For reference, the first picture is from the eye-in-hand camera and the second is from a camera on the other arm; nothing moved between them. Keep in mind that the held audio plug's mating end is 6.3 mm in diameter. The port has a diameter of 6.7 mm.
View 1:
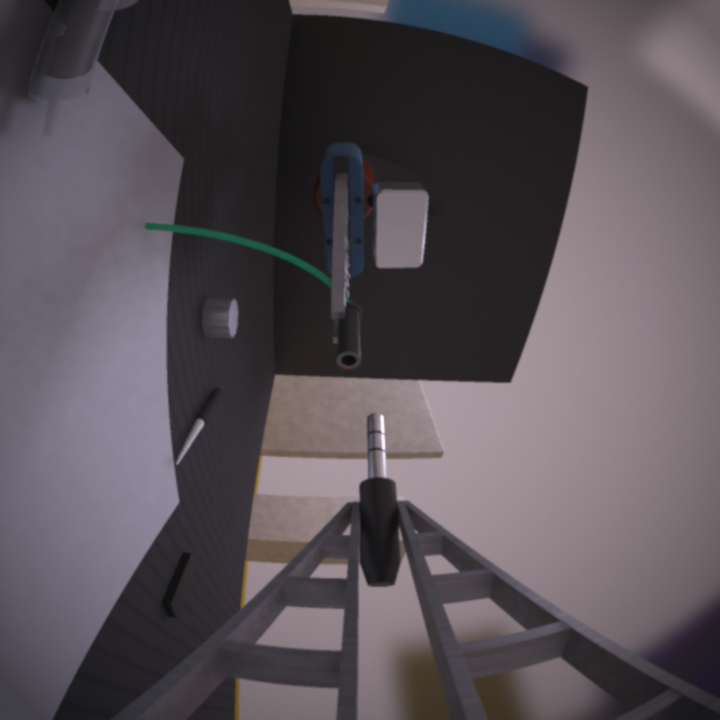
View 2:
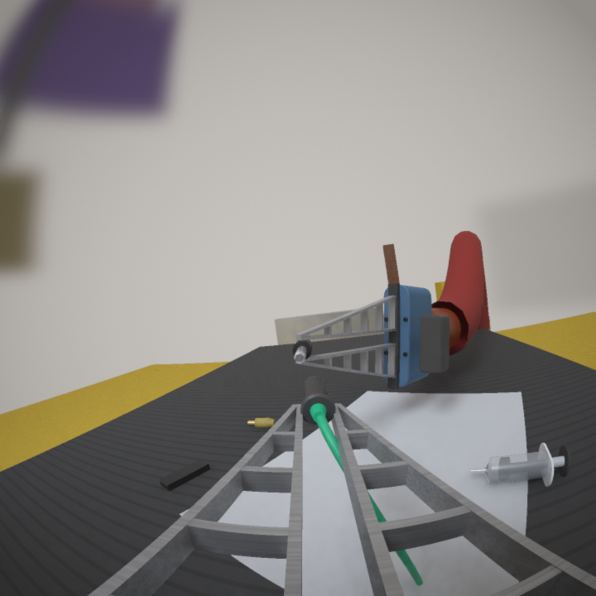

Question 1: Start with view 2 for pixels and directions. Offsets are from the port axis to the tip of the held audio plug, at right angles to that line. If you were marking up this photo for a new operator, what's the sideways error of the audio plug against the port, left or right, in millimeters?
Left, 7.4 mm
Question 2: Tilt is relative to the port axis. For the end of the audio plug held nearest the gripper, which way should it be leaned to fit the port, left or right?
left
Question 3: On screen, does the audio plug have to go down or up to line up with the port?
Down
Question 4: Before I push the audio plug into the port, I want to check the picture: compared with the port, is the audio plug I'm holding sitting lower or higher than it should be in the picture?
higher
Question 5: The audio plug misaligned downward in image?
No
